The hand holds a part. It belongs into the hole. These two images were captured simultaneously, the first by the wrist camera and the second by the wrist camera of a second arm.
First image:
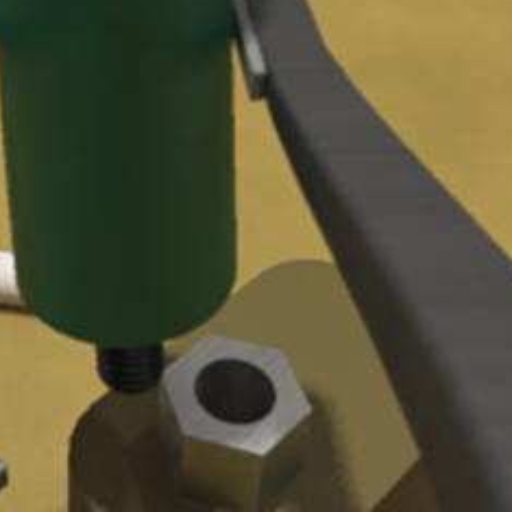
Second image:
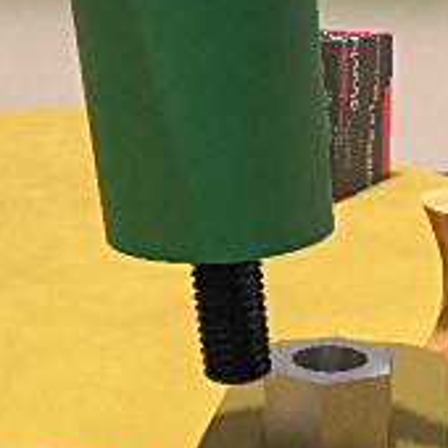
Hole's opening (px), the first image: [234, 390]
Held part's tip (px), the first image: [130, 369]
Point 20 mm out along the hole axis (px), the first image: [245, 285]
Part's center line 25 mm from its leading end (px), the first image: [123, 235]
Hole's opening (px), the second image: [329, 358]
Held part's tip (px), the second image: [238, 372]
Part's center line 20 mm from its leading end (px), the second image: [222, 233]
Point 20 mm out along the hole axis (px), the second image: [329, 224]
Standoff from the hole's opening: 0 mm
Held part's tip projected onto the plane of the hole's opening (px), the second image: [238, 374]
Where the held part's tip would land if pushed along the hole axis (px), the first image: [130, 371]
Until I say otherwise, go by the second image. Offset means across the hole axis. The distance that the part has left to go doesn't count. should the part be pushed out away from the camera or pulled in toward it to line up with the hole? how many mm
pushed out away from the camera, 6 mm
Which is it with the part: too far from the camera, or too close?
Too close to the camera, 6 mm.
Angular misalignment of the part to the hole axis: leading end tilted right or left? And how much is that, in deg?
Right, 3.0°
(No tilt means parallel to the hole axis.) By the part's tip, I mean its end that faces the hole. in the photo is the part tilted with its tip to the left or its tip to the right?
right
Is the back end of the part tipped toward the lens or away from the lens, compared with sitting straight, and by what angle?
Toward the lens, 2.0°
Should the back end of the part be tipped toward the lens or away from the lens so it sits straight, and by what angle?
Away from the lens, 2.0°
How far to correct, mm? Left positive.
-13 mm
